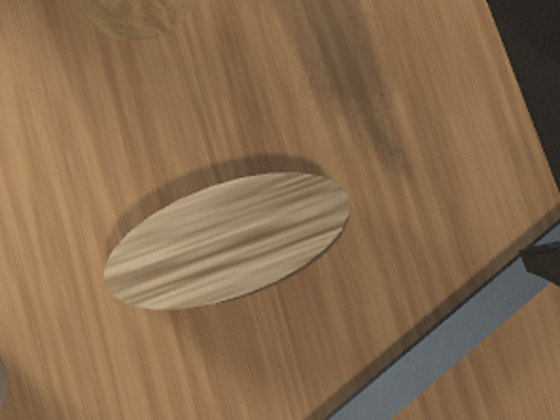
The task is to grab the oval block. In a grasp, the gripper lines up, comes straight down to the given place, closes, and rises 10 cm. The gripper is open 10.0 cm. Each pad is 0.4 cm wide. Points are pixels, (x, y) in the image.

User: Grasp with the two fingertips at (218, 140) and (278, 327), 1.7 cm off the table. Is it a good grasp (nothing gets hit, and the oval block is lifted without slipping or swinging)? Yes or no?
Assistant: Yes
